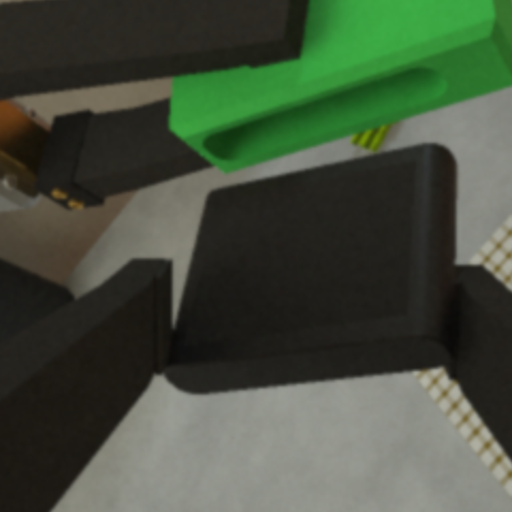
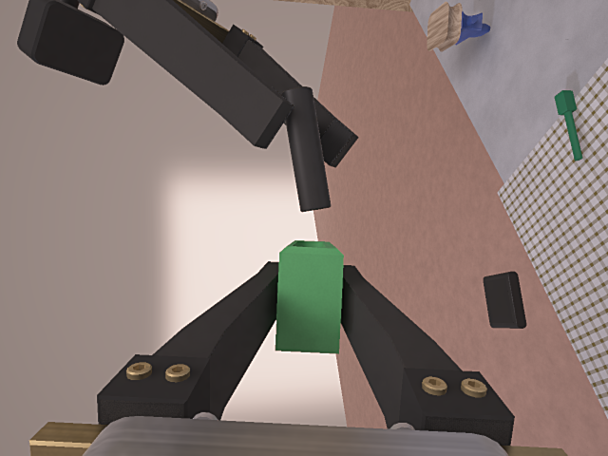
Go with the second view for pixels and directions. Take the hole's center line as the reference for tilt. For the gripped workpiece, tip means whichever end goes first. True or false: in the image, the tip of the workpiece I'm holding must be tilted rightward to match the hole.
False

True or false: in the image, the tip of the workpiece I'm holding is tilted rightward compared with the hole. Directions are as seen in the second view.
True

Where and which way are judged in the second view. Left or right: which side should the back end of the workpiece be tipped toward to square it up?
Right

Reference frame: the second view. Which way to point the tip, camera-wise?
Toward the camera.

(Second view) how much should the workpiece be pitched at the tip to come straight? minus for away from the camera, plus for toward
+3.2°

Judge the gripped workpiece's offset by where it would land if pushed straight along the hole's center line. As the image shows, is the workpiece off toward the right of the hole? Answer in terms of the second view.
Yes

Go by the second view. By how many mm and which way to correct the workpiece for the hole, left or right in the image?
2.8 mm left
